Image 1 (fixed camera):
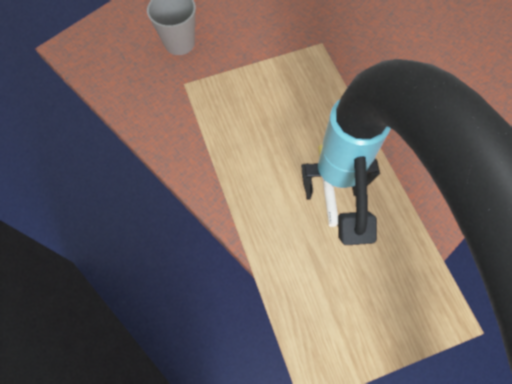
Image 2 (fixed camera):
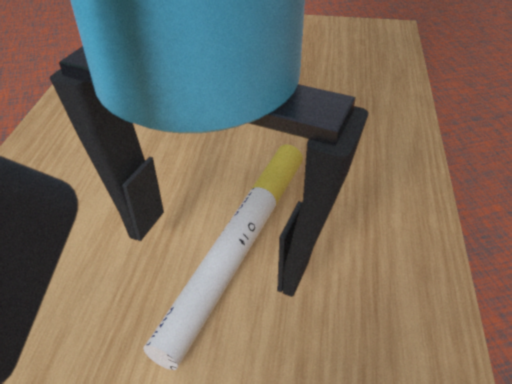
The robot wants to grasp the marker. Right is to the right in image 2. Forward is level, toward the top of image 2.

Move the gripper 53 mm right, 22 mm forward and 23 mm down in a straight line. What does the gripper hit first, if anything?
The marker
